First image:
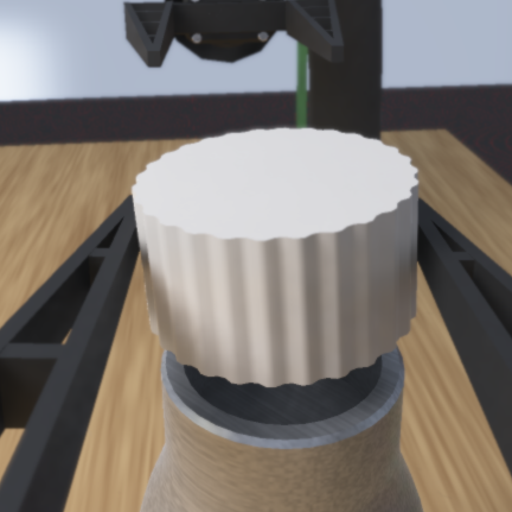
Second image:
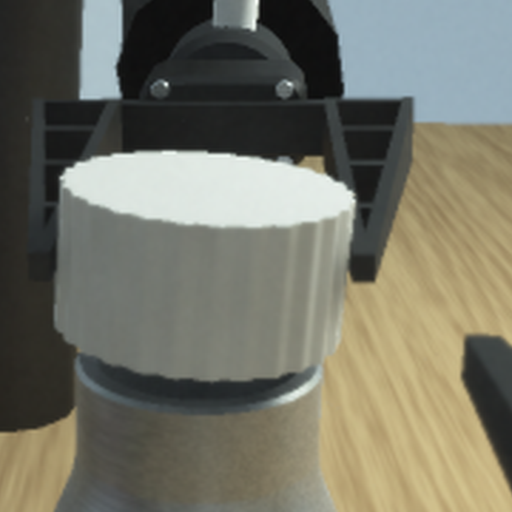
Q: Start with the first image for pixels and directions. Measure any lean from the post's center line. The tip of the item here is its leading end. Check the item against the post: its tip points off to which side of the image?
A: Right
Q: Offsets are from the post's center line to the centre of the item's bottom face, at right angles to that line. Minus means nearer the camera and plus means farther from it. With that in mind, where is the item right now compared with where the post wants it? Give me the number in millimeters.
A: +6 mm
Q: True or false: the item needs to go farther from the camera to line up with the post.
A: False
